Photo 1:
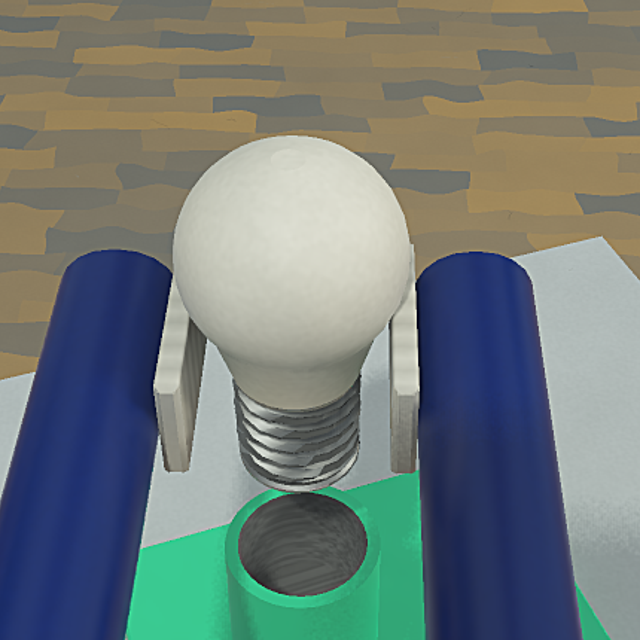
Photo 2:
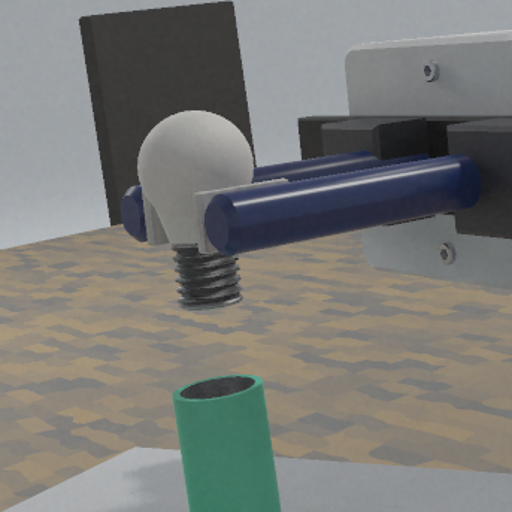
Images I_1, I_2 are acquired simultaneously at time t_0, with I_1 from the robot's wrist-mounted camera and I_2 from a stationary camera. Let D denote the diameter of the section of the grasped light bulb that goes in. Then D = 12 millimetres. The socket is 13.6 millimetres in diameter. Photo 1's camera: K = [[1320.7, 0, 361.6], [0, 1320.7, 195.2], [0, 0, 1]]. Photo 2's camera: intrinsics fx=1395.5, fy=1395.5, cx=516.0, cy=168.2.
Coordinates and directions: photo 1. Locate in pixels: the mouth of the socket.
(302, 542)

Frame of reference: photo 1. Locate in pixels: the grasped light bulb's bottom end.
(299, 448)

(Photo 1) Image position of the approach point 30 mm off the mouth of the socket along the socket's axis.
(297, 328)

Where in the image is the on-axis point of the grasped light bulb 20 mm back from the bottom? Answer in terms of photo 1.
(293, 296)

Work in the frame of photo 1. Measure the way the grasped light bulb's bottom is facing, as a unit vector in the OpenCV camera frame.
[0.00, 0.79, 0.62]

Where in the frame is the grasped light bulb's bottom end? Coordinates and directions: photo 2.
(211, 303)

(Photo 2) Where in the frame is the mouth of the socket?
(217, 387)

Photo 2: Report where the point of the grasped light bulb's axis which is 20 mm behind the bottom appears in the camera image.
(199, 194)

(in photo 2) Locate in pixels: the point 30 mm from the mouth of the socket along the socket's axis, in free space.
(193, 225)

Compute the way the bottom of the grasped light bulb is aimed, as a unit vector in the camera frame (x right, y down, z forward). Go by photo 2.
[0.08, 0.99, 0.11]

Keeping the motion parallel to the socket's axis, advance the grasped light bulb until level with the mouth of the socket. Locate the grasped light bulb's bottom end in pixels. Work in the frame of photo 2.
(223, 385)

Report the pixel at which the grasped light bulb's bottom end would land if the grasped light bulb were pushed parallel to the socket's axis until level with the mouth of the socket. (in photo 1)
(301, 551)

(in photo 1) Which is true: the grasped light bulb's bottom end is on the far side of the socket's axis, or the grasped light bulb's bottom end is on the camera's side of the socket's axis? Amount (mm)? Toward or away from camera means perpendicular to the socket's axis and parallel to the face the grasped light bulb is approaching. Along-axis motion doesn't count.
1.1 mm to the camera's side

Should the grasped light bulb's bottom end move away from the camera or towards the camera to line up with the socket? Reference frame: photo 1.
away

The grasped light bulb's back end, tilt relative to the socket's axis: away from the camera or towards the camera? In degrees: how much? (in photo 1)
2.0 degrees towards

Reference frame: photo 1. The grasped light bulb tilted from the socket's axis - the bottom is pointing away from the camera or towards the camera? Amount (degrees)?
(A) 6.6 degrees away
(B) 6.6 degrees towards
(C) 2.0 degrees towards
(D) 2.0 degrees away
D

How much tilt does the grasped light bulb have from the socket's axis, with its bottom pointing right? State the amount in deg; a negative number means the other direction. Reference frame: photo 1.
+0.6

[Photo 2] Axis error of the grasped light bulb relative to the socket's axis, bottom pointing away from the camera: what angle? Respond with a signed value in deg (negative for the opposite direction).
-0.5

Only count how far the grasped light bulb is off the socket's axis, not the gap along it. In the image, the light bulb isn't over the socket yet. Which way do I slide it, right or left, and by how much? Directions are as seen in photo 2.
Left, 1.0 mm
